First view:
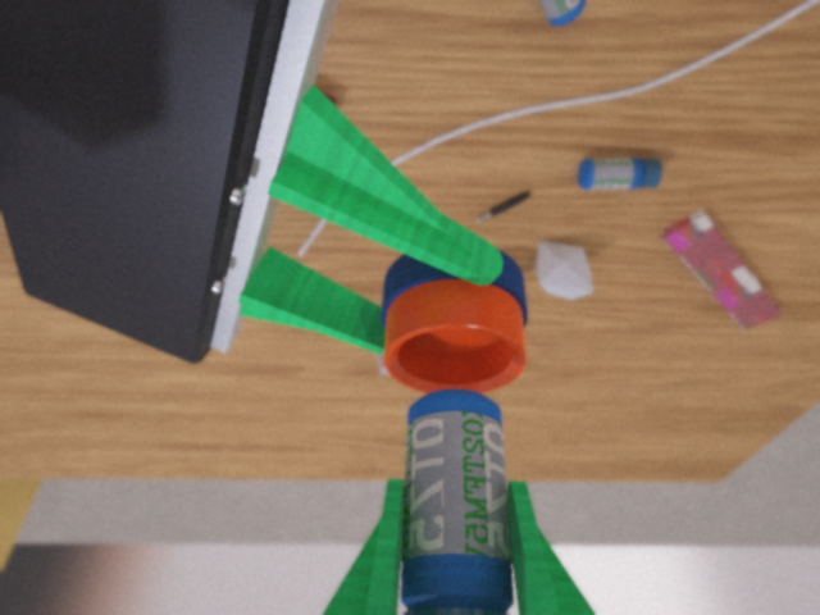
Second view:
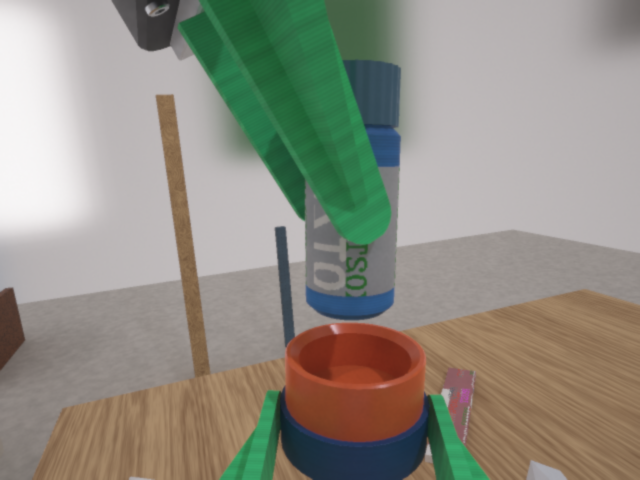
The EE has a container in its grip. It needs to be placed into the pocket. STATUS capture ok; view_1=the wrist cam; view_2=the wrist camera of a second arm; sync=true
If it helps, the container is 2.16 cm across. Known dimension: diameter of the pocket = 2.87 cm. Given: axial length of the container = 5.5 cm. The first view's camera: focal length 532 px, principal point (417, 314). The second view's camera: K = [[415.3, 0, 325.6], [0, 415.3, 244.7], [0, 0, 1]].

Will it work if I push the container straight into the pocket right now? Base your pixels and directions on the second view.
Yes. It's lined up and straight, so push it straight in.
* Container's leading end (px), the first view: (454, 405)
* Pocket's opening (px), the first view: (454, 365)
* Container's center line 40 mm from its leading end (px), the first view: (456, 598)
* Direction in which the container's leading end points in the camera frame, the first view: [0.03, -0.82, 0.57]
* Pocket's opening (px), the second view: (354, 349)
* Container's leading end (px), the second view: (349, 306)
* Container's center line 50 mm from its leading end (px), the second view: (353, 92)
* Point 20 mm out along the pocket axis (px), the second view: (356, 274)
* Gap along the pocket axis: 11.9 mm
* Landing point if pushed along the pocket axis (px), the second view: (348, 351)
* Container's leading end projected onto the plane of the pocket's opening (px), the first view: (453, 361)
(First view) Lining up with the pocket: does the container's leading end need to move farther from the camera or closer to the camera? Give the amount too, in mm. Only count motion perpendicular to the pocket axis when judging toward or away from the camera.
Farther, 1.9 mm
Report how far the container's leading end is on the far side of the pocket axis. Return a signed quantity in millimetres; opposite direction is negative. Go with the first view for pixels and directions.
-1.9
